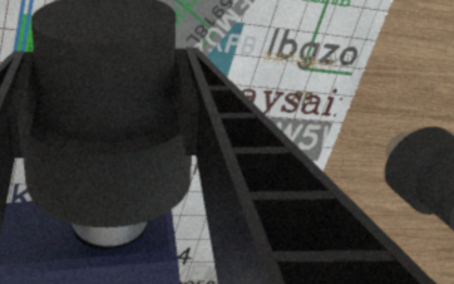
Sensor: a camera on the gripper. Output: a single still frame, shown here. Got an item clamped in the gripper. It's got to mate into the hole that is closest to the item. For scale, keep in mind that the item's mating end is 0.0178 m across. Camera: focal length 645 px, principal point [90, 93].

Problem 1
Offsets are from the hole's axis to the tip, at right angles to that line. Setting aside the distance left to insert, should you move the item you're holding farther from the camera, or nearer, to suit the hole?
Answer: Farther
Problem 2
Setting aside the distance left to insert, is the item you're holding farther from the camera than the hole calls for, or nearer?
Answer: Nearer
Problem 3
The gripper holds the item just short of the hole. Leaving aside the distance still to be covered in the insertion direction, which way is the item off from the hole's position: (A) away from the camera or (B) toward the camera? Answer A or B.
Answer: B
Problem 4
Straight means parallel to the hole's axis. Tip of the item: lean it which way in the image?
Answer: Right
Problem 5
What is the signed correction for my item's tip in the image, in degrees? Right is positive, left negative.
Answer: 6°
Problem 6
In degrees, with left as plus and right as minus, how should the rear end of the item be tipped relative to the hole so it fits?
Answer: +6°
